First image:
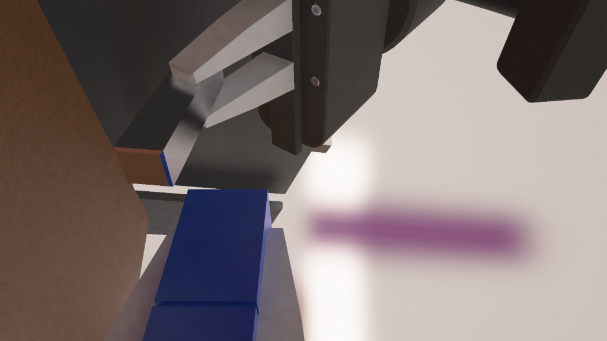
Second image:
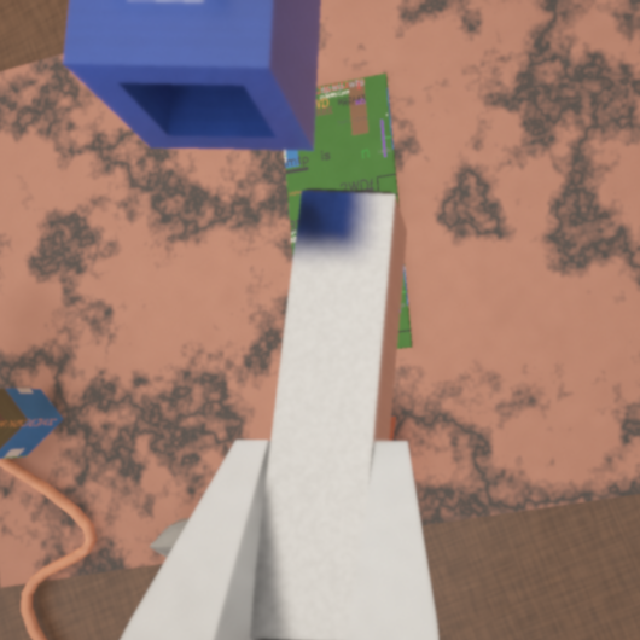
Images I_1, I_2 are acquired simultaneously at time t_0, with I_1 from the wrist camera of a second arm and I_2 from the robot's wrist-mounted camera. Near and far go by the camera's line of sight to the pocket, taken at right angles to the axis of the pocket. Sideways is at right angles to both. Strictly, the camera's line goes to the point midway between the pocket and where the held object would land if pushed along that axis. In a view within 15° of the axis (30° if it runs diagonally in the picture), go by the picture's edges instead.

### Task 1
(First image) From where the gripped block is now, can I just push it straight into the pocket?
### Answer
No. Swing the gripped block's back end 5.3° to the left, pivoting on its leading end. Shift the gripped block 29.0 mm to the right and 5.4 mm away from the viewer. Then push it straight in.

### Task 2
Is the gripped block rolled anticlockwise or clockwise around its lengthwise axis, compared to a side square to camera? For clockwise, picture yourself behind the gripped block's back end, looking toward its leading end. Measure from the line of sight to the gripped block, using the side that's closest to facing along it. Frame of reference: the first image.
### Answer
Clockwise
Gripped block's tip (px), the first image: [143, 169]
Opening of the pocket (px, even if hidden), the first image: [233, 214]
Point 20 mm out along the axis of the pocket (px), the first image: [241, 170]
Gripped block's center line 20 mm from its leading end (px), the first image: [167, 129]
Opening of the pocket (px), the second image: [203, 112]
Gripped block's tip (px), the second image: [357, 206]
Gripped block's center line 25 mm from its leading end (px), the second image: [342, 357]
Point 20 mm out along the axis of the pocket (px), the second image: [192, 261]
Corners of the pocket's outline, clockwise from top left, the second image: [117, 82], [243, 84], [276, 137], [168, 136]
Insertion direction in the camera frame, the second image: [0.01, -0.99, 0.16]
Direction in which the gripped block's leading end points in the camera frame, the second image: [0.05, -0.97, 0.24]
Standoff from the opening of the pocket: 3.9 mm
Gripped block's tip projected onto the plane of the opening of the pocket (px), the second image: [358, 183]
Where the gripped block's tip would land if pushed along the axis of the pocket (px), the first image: [139, 179]
